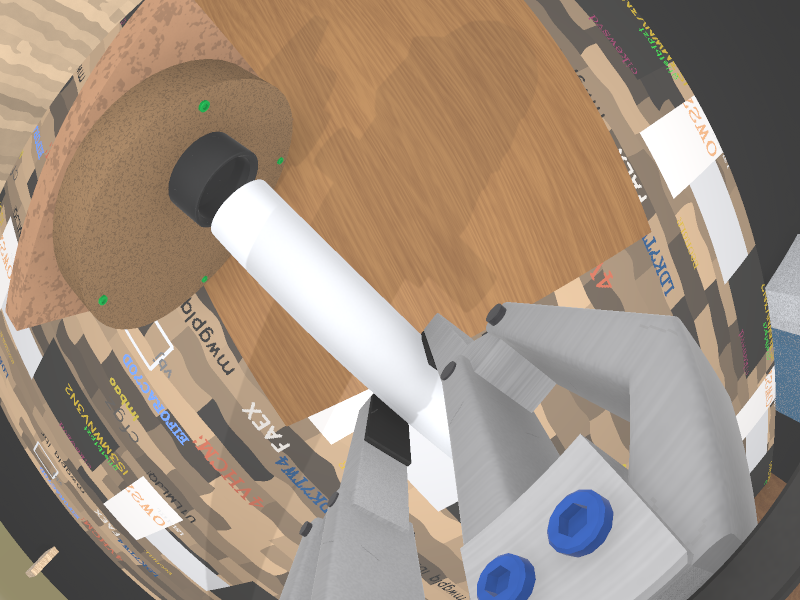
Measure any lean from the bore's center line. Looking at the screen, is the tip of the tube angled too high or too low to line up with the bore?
Too high
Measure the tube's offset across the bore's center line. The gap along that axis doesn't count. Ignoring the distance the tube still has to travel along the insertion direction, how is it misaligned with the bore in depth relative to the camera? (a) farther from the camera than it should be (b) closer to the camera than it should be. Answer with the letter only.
b
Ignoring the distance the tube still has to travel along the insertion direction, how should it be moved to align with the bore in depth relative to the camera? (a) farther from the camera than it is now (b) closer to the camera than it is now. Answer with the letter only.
a
